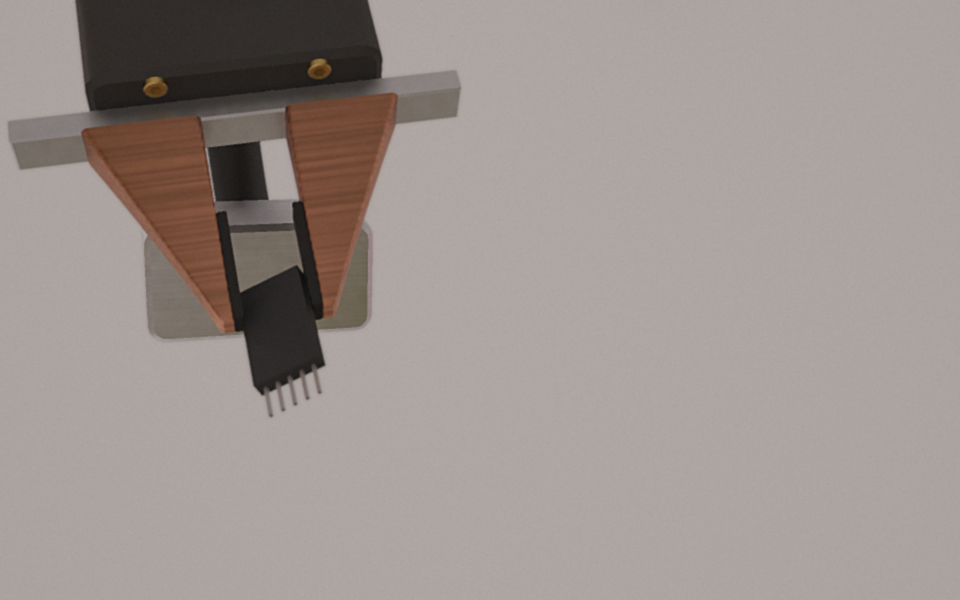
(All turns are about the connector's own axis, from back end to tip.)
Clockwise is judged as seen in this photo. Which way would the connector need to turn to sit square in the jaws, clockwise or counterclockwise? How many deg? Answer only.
clockwise, 24 degrees
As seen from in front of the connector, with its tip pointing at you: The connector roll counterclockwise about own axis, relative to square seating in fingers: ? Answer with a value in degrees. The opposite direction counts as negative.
+24
